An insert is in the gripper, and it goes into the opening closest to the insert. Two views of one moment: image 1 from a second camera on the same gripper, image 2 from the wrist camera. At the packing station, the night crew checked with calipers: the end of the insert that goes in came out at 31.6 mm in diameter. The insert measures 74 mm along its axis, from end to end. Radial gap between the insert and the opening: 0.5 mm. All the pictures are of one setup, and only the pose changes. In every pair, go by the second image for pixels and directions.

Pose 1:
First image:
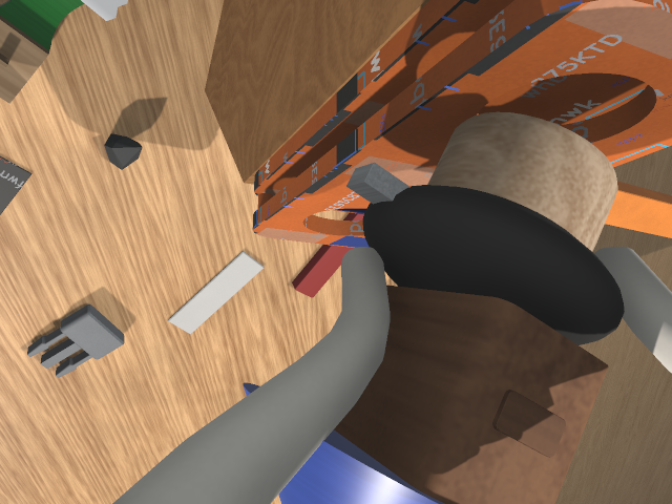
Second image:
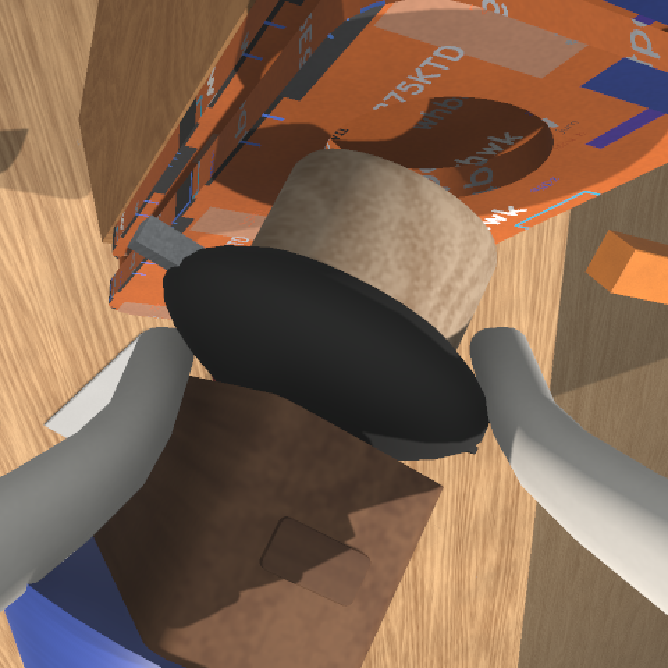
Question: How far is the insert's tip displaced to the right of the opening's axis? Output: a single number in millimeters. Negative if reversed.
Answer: -6
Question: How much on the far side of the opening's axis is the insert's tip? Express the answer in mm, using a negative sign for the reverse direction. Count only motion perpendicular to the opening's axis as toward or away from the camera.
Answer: -1
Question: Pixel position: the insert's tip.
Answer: [396, 213]
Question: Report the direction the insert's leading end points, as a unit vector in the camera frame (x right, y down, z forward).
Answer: [0.45, -0.87, 0.19]
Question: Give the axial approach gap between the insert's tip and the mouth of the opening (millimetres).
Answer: 9

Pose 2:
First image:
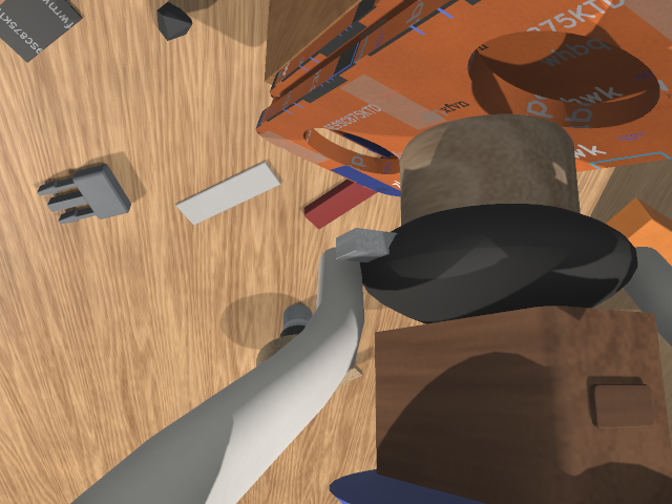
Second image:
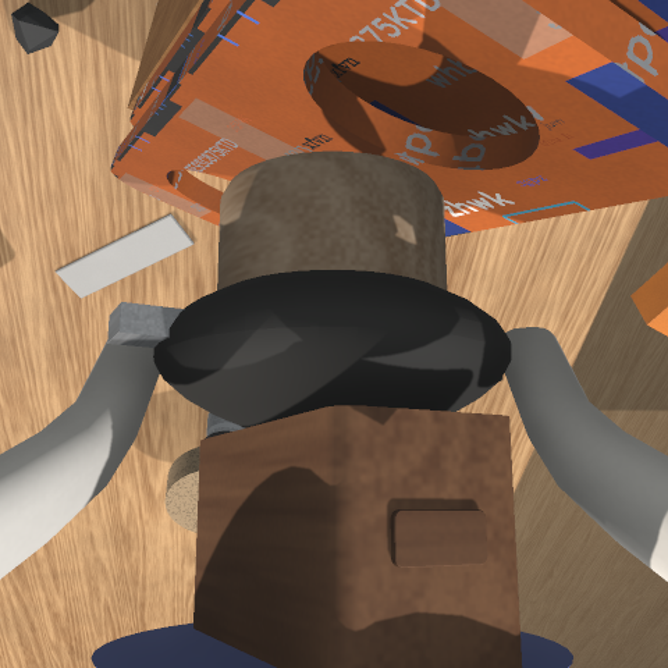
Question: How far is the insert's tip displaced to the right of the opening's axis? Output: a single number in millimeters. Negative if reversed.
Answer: -7
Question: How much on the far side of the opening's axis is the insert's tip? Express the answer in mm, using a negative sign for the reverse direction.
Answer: 9
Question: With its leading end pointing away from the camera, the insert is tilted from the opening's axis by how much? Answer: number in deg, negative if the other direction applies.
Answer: 6
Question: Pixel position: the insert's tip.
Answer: [332, 198]
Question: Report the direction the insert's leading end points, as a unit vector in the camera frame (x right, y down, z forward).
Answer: [0.00, -0.98, 0.22]
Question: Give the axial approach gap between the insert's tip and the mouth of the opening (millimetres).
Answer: 12

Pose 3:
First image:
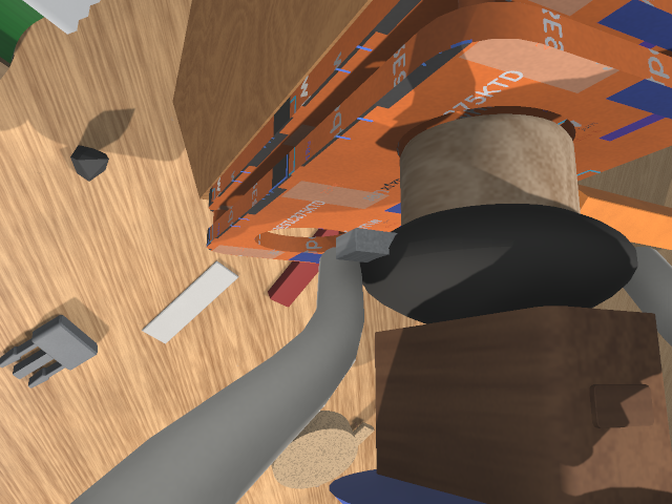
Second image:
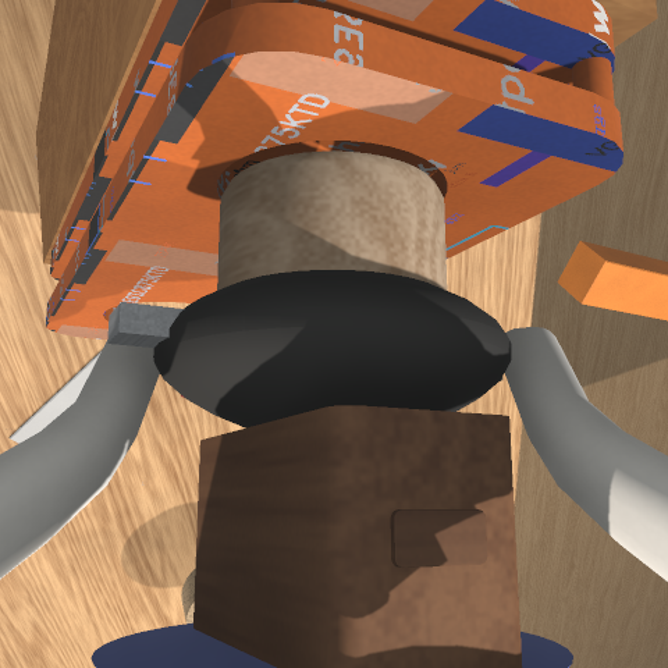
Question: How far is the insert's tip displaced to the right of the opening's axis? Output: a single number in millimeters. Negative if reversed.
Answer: 0
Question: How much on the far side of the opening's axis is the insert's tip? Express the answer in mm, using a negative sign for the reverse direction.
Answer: 0
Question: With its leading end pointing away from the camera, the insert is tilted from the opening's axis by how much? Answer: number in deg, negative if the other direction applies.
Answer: 0
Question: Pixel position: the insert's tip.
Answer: [332, 198]
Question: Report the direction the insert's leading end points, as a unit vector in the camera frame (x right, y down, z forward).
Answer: [0.00, -0.98, 0.22]
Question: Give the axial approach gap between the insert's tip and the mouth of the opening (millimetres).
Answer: 1

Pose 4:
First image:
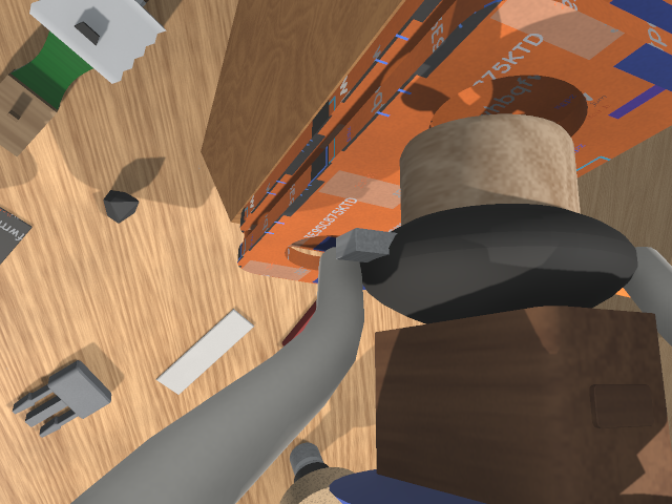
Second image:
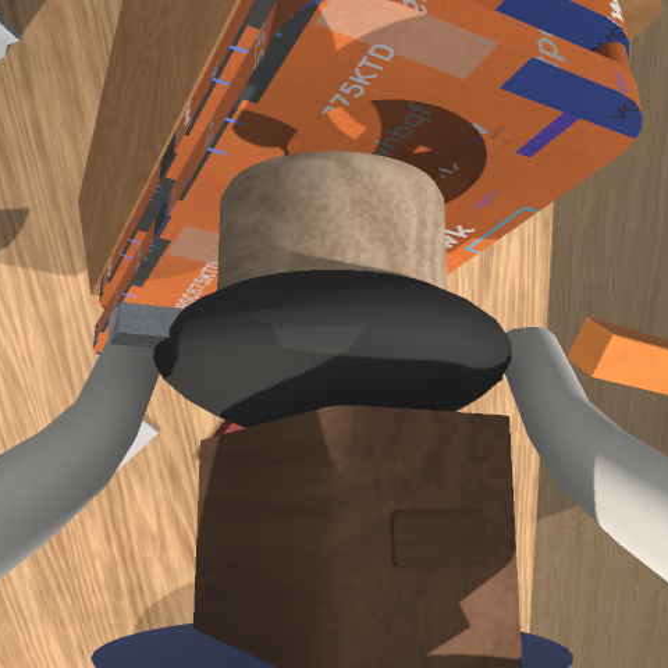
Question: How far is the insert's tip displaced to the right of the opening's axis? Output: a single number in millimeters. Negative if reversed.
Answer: -8
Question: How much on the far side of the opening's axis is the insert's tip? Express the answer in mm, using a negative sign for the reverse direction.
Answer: -11
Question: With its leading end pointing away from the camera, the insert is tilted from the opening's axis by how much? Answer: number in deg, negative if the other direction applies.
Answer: -9
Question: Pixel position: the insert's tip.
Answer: [332, 198]
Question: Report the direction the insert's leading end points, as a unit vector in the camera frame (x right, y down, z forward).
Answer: [0.00, -0.98, 0.22]
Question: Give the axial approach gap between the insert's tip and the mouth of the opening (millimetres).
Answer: 13
